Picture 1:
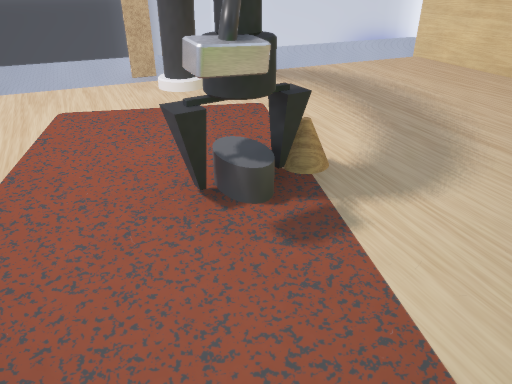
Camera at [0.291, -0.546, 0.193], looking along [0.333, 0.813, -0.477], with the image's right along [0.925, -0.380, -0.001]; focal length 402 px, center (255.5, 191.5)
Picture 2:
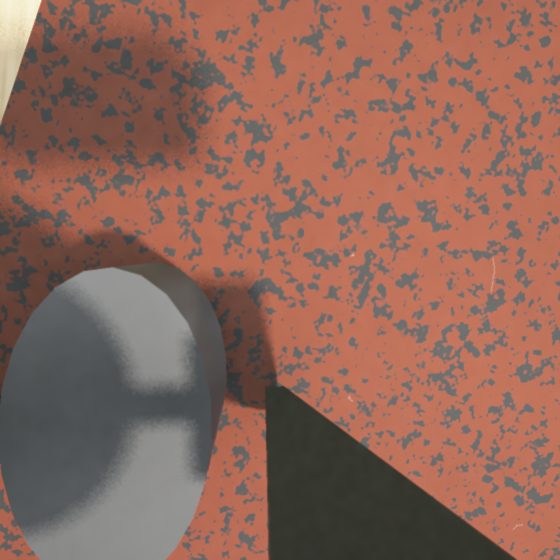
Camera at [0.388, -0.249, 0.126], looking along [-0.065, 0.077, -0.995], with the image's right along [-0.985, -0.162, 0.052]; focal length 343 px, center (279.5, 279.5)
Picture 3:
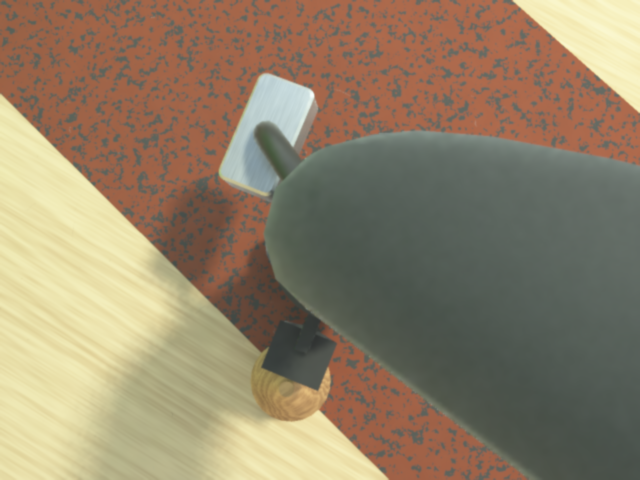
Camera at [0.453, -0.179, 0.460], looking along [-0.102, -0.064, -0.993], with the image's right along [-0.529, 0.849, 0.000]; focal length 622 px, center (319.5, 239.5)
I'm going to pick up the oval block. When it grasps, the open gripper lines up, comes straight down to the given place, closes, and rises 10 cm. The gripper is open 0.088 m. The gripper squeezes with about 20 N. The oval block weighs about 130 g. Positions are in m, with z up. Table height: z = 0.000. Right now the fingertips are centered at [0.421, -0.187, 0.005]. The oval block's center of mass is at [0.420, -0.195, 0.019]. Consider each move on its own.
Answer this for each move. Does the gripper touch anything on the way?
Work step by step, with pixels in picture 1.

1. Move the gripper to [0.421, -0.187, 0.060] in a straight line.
Path of the gripper's tip: [241, 176] to [240, 126]
Height above the table: 0.005 m to 0.060 m
Nothing is in the way.
Answer: No

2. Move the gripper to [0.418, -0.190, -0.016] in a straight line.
Path of the gripper's tip: [241, 176] to [239, 195]
Height above the table: 0.005 m to -0.016 m
After 0.006 m, a finger hits the table at [201, 195].
Answer: Yes

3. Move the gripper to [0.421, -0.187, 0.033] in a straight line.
Path of the gripper's tip: [241, 176] to [240, 152]
Height above the table: 0.005 m to 0.033 m
Nothing is in the way.
Answer: No

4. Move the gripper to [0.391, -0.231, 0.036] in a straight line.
Path of the gripper's tip: [241, 176] to [226, 171]
Height above the table: 0.005 m to 0.036 m
After 0.032 m, a finger hits the oval block at [266, 146].
Answer: Yes
